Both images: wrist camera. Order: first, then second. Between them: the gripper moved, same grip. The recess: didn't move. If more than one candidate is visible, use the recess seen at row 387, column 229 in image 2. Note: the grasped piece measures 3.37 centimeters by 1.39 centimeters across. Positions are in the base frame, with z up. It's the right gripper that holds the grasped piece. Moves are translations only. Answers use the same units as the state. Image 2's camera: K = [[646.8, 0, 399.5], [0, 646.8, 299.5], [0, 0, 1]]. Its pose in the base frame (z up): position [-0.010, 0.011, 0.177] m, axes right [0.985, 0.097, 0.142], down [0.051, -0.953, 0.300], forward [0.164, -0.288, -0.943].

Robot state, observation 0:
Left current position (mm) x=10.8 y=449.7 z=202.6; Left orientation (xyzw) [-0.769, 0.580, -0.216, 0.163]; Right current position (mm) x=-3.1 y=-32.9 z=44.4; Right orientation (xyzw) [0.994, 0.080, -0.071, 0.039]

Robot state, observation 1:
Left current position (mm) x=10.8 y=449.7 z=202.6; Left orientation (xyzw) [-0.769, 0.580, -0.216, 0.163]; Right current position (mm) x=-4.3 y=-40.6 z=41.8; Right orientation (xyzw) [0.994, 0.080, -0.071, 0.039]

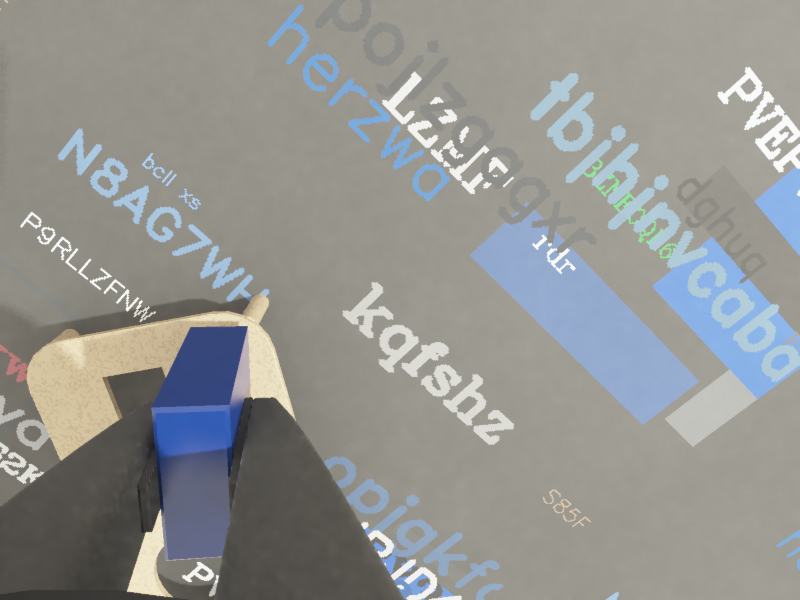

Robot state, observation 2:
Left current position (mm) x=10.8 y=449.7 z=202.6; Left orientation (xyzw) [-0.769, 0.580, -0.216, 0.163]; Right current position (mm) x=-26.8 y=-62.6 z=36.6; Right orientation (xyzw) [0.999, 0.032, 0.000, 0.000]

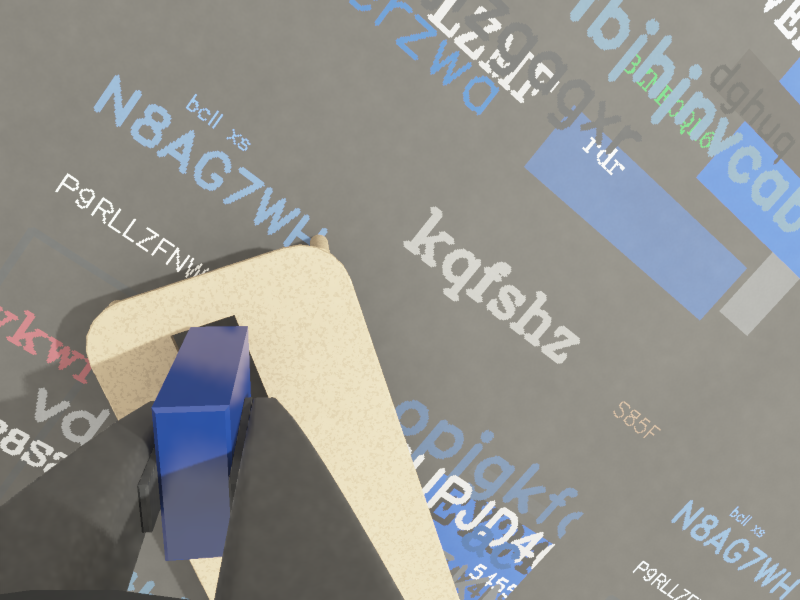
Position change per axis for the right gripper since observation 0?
x=-23.7 y=-29.7 z=-7.8

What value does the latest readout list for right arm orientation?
[0.999, 0.032, 0.000, 0.000]
